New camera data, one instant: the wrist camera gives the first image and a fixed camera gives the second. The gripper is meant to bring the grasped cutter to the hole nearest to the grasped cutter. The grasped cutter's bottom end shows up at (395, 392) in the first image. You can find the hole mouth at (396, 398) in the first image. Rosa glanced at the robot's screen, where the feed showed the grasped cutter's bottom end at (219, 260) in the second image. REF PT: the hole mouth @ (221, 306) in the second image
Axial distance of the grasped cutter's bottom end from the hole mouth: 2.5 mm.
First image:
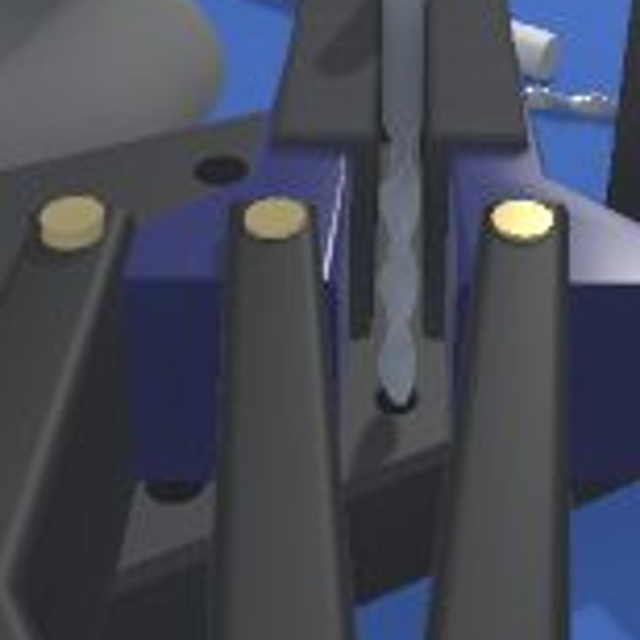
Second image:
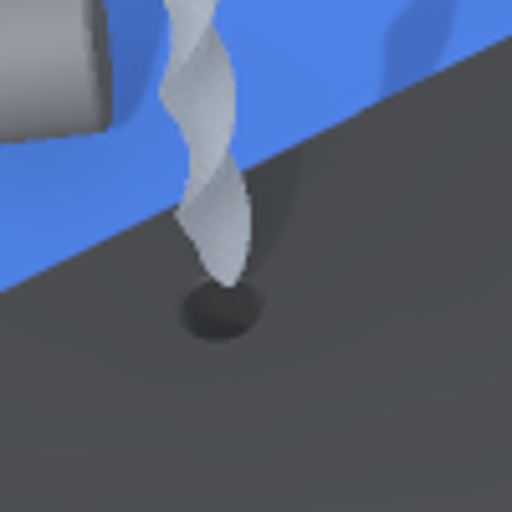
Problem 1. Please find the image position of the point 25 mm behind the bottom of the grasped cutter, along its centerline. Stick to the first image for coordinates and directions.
(399, 219)
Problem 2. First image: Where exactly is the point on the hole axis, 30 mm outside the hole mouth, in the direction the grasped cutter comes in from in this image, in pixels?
(409, 192)
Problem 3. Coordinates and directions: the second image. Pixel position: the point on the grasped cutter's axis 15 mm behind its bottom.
(199, 105)
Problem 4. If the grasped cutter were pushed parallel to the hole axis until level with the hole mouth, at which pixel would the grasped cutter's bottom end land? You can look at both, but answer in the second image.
(224, 284)
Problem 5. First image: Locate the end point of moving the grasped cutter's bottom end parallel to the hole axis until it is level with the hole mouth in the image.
(394, 408)
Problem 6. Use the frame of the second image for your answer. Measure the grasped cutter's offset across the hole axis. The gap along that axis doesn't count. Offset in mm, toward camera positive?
-1.7 mm
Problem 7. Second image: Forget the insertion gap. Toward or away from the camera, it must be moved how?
Toward the camera
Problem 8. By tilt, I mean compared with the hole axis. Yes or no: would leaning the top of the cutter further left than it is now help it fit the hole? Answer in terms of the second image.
yes
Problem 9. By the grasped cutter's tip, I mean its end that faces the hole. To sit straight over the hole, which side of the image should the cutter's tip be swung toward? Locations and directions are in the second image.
Right
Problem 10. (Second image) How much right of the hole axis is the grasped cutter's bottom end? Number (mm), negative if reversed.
+0.5
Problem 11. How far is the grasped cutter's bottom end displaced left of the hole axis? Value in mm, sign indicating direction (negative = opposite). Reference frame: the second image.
-0.5
